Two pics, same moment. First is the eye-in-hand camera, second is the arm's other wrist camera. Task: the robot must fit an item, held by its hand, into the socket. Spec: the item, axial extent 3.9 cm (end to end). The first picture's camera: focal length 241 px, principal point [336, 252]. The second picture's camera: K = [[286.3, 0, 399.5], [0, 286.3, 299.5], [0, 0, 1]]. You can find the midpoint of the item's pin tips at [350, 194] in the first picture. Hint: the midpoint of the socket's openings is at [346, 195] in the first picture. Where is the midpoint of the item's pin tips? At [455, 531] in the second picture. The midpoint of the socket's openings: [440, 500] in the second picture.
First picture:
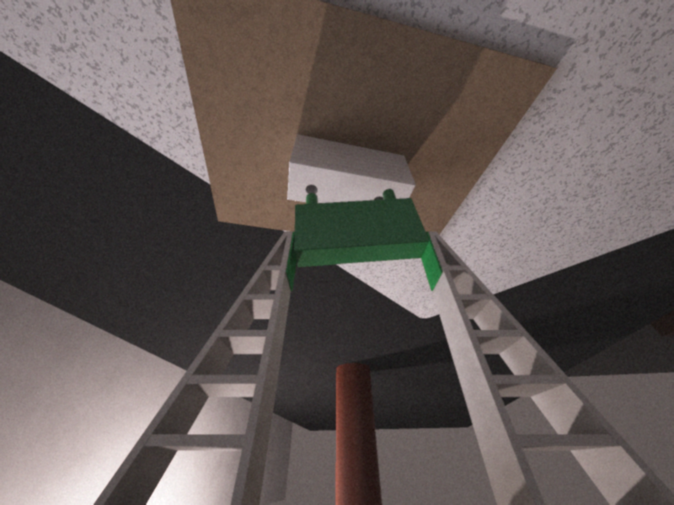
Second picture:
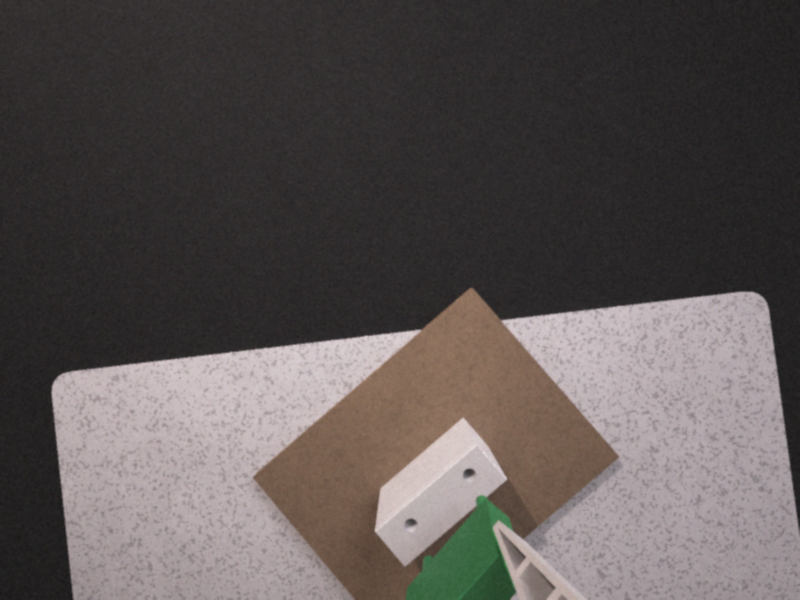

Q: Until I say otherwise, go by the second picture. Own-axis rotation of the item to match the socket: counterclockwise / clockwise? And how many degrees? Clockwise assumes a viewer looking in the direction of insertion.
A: clockwise, 11°

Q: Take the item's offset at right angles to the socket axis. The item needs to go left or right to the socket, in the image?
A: Left

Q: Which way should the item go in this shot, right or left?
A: It should go left.

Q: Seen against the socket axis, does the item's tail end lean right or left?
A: left

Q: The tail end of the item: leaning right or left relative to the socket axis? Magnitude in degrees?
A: left, 7°

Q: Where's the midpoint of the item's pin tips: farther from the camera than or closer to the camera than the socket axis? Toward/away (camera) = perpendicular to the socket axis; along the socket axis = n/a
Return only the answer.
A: farther
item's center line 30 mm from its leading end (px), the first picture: [358, 238]
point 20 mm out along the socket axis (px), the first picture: [347, 218]
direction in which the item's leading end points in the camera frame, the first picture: [-0.09, -0.79, 0.60]
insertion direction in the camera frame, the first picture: [0.00, -0.74, 0.67]
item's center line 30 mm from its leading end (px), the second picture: [459, 596]
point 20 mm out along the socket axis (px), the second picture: [445, 531]
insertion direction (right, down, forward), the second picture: [0.02, 0.01, 1.00]
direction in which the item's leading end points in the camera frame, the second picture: [0.14, -0.01, 0.99]
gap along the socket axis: 11.5 mm
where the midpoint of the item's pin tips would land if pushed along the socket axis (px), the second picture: [451, 513]
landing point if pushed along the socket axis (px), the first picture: [349, 182]
